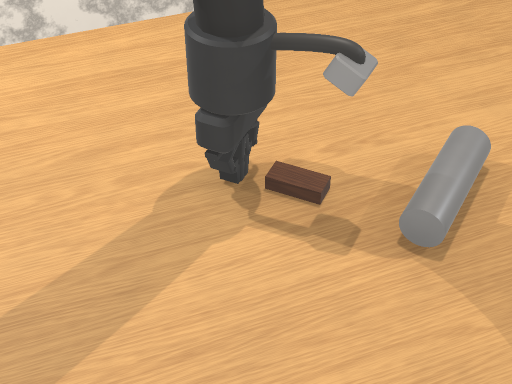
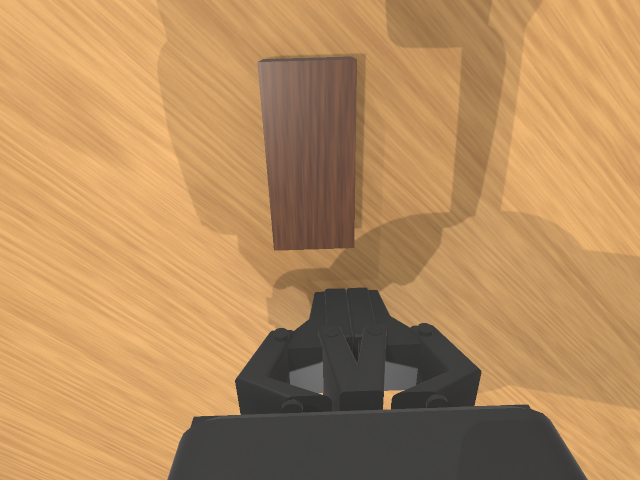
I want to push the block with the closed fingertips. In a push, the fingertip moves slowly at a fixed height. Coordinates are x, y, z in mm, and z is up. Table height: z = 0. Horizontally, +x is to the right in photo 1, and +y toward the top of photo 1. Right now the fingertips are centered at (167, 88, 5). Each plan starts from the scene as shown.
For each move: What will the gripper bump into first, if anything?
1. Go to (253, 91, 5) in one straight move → The block
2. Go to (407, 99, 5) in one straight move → The block
